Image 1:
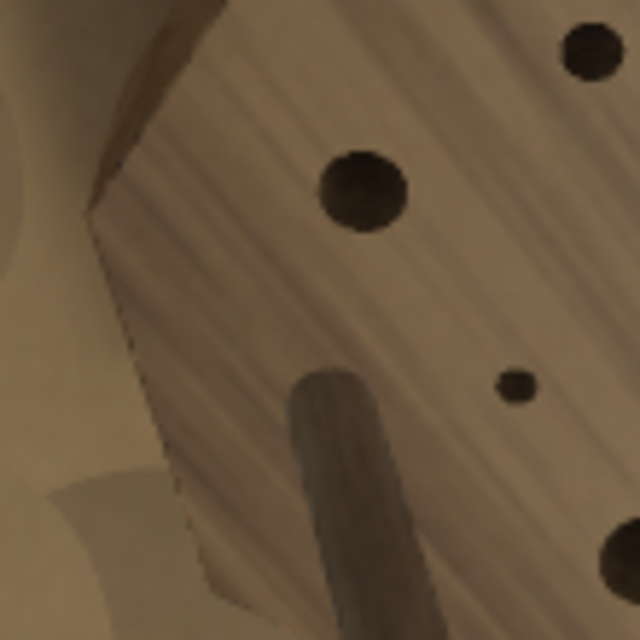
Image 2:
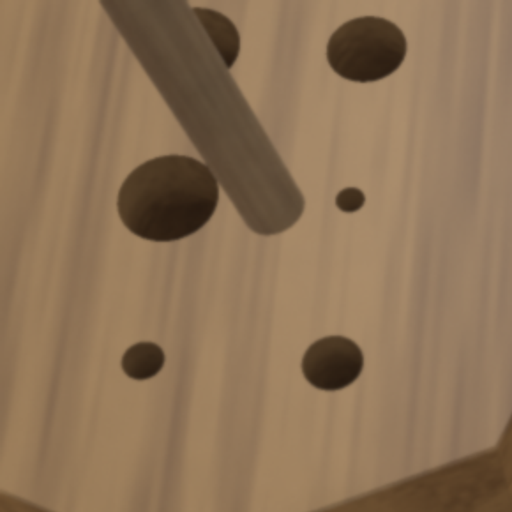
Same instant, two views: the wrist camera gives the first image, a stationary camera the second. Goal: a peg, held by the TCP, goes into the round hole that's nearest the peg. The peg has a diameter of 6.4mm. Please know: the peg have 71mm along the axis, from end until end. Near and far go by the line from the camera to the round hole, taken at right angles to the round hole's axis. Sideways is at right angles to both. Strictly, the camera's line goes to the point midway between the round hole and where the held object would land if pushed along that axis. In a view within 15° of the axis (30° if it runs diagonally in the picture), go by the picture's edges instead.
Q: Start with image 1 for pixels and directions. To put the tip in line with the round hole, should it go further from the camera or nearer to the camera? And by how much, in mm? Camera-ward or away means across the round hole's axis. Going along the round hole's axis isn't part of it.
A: 0.6 mm nearer
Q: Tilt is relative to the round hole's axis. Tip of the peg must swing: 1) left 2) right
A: 2
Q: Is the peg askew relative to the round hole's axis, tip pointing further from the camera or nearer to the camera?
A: Further
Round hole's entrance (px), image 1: (363, 192)
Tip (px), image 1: (329, 407)
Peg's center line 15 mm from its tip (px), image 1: (361, 519)
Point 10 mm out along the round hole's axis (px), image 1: (358, 248)
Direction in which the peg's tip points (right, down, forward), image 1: [-0.28, -0.52, 0.81]
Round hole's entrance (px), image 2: (332, 363)
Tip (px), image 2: (274, 209)
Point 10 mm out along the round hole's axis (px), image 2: (314, 321)
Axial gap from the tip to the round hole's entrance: 33.6 mm
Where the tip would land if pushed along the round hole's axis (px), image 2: (342, 364)
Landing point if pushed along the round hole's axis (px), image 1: (350, 197)
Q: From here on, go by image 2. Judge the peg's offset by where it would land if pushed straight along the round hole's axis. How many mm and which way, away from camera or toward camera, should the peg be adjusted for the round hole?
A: 0.7 mm away from the camera.
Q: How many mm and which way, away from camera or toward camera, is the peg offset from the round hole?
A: 0.7 mm toward the camera.
